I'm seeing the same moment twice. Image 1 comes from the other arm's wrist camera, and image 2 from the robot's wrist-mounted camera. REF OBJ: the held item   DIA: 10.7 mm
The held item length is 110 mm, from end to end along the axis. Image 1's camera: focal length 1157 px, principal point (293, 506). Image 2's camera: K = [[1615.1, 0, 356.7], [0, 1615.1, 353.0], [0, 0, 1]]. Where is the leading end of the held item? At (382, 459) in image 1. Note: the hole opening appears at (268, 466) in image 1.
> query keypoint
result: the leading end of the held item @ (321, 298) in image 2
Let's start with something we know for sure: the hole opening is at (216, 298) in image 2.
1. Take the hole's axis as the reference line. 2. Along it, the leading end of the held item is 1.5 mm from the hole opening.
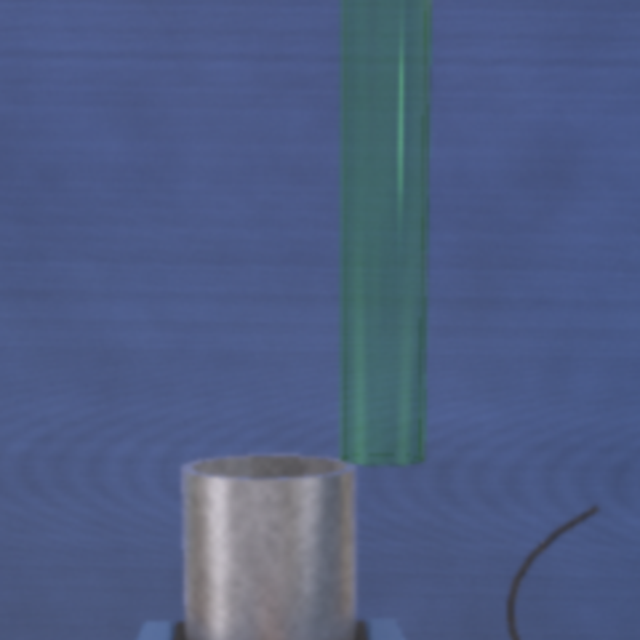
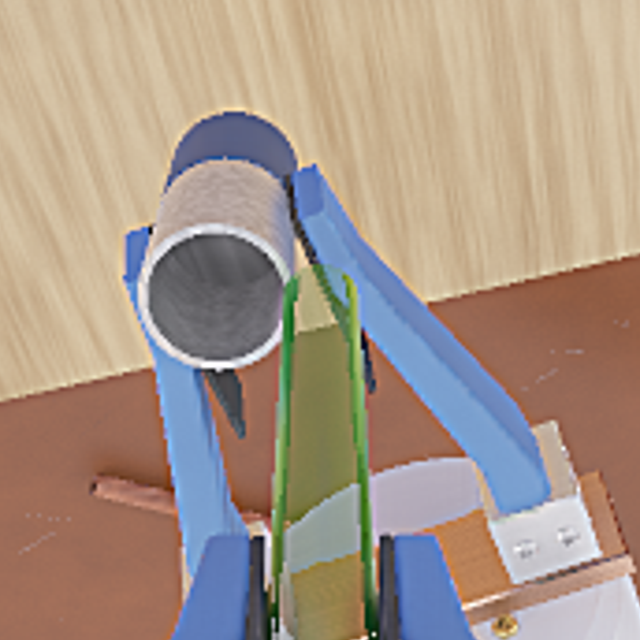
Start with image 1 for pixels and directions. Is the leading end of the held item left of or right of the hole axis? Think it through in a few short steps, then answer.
Leading end at (382, 459), hole at (268, 466)
Gap along the axis ≈ 1.5 mm
Pushed straight in, it lands at (382, 471)
Its miss has a component of 113.5 px right
Scale that way ≈ 7.86 px/mm
Offset = 113.5 / 7.86 = 14.4 mm
Answer: right
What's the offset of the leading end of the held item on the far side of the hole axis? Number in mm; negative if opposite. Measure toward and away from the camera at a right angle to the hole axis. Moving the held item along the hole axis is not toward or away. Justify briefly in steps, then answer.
Image 1: leading end at (382, 459), hole at (268, 466)
Image 2: leading end at (321, 298), hole at (216, 298)
Let g be the gap along the axis, d the offset away from image 1's camera, and s the offset to the right in image 1
s ≈ 14.4 mm
In image 1 it looks 0.7 mm out along the axis: 0.99 g + 0.14 d - 0.01 s = 0.7
In image 2 it looks -2.2 mm out along the axis: 0.38 g - 0.82 d - 0.43 s = -2.2
Solving: g = 1.4 mm, d = -4.2 mm
Answer: -4.2
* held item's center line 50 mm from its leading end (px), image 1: (385, 36)
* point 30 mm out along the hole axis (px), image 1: (266, 227)
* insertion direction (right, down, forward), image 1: [0.01, 0.98, 0.18]
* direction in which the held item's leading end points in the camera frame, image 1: [0.01, 0.98, 0.18]
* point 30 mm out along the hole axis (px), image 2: (202, 386)
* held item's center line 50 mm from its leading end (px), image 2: (321, 461)
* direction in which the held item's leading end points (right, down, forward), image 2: [-0.02, -0.40, 0.91]
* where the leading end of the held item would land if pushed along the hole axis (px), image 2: (321, 294)
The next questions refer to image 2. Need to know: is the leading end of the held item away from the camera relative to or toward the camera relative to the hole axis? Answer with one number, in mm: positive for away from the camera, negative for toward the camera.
-1.7
